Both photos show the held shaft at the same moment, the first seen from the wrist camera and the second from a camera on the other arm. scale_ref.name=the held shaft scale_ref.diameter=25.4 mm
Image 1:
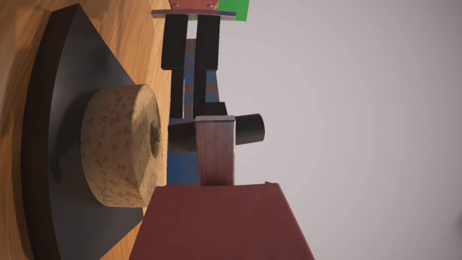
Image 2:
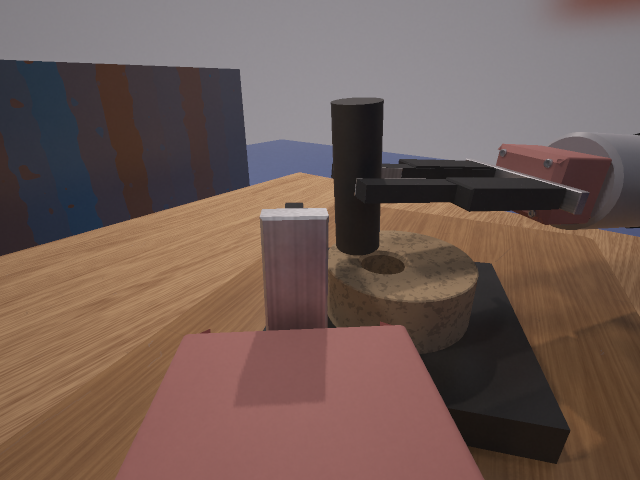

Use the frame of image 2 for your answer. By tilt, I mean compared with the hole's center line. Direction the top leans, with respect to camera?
Toward the camera.
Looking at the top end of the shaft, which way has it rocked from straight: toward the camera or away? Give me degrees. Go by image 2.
Toward the camera, 5°
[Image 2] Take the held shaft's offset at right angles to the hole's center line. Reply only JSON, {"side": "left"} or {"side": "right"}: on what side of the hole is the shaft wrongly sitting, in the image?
{"side": "left"}
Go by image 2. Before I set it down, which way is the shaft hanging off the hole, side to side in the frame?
Left
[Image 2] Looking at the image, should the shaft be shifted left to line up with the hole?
No
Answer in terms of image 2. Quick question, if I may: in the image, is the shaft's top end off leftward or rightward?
It is off 2° leftward.
